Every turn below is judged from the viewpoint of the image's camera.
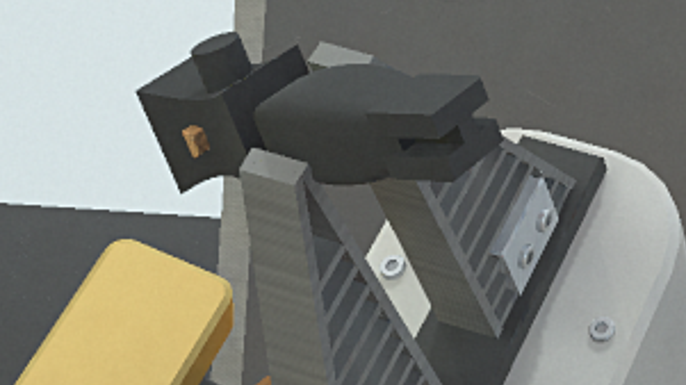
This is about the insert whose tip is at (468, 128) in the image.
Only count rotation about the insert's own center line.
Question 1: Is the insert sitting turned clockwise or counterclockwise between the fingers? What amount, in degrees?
clockwise, 25 degrees
